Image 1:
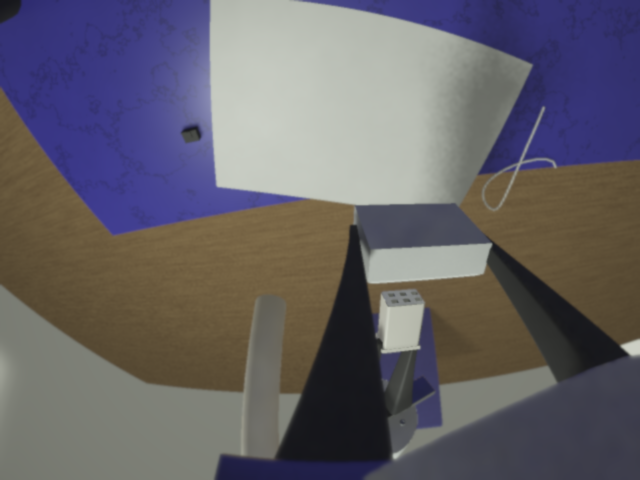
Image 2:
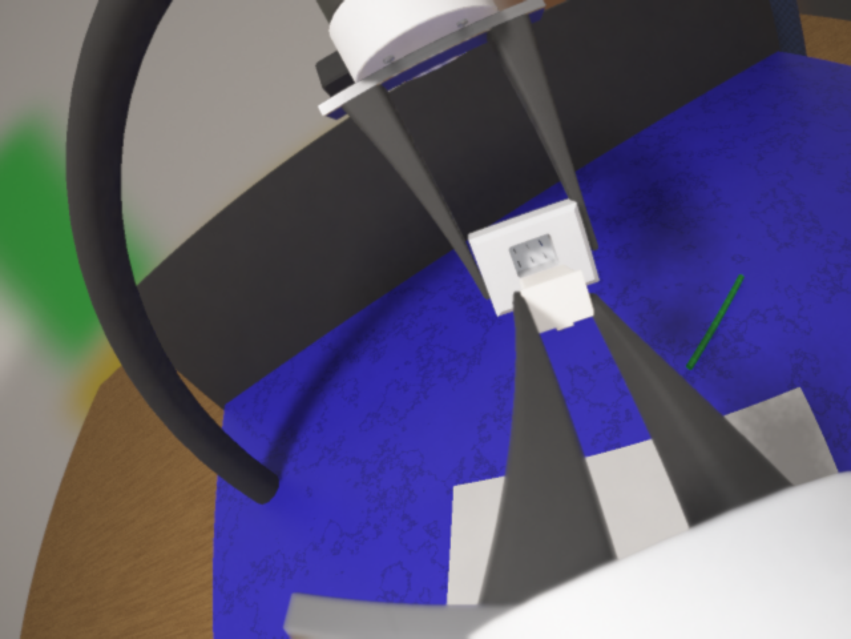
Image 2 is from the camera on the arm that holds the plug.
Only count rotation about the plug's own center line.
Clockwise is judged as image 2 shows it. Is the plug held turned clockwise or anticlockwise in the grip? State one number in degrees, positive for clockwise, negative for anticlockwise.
-21
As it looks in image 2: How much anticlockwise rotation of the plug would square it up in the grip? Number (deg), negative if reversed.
-21
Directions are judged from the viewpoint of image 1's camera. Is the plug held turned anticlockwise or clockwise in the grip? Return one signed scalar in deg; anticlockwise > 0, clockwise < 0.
-21
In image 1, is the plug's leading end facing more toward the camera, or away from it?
toward
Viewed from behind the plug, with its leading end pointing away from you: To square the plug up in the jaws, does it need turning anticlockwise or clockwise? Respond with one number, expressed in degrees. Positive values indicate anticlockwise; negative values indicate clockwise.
-21
